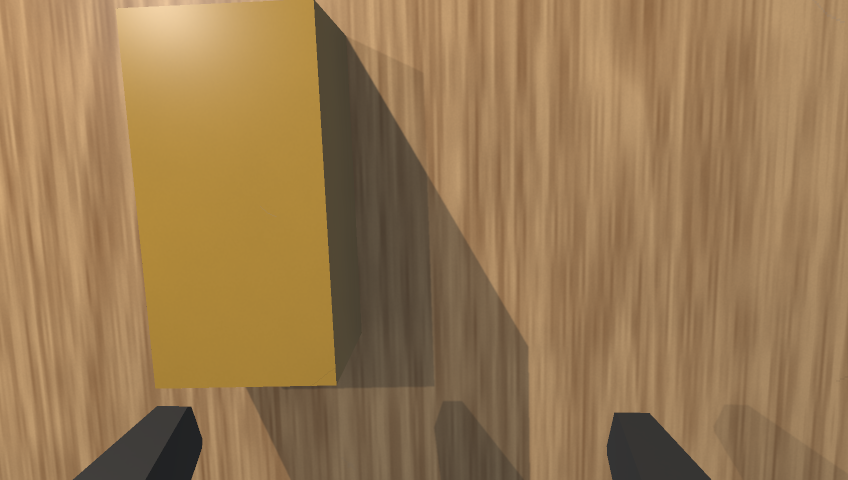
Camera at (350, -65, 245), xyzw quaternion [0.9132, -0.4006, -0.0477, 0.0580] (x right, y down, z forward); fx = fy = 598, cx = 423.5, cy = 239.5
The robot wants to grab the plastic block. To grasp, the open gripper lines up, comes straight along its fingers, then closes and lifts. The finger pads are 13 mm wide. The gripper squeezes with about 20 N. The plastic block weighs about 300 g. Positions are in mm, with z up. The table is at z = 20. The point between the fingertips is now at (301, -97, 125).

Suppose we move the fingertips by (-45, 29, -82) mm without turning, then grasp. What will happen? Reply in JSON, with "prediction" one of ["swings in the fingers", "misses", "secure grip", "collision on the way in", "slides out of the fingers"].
{"prediction": "secure grip"}

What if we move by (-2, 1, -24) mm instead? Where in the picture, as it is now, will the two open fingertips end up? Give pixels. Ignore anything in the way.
(229, 385) and (577, 390)

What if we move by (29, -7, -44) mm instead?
(343, 299) and (659, 302)

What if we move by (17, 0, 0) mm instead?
(246, 368) and (669, 373)

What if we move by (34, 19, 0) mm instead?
(229, 249) and (663, 250)

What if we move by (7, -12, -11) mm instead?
(274, 413) and (656, 418)

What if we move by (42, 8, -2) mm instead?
(297, 255) and (728, 256)
